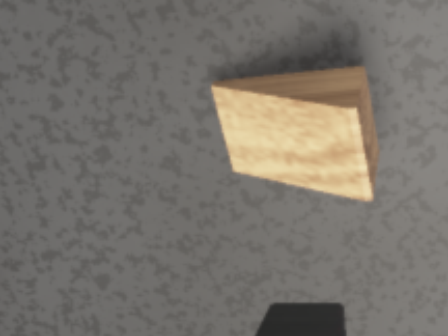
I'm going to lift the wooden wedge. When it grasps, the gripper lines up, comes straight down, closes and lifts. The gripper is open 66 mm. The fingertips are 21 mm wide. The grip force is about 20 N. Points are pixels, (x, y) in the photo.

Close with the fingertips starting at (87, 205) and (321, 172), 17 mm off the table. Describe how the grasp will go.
A finger hits the wooden wedge on the way in.
